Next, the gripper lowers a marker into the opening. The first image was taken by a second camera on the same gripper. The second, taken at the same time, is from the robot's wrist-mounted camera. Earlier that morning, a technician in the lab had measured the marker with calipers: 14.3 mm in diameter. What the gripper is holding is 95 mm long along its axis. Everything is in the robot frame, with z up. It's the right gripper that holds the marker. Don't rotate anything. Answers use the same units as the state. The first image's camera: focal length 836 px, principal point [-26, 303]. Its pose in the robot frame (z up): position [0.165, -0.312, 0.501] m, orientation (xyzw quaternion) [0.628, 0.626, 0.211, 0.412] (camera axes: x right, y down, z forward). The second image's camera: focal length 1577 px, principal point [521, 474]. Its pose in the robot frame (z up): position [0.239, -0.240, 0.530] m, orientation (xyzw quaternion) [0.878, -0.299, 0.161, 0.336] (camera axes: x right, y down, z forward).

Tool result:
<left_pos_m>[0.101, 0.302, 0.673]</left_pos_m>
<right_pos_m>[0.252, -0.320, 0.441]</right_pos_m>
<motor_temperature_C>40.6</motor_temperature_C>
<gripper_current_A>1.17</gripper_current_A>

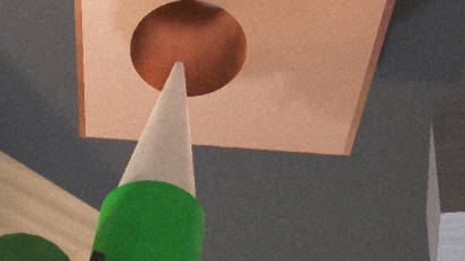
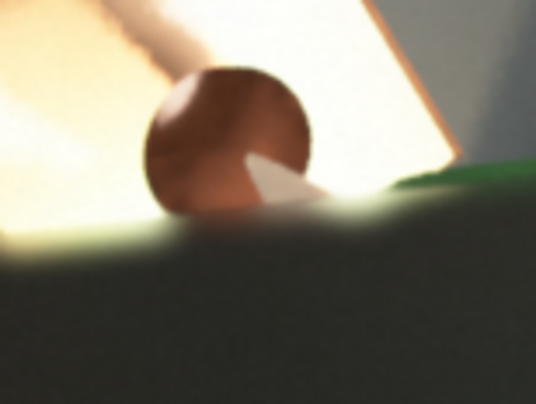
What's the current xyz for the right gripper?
[0.252, -0.320, 0.441]

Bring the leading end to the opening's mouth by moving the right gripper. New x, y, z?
[0.251, -0.319, 0.439]

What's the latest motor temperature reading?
40.6 C
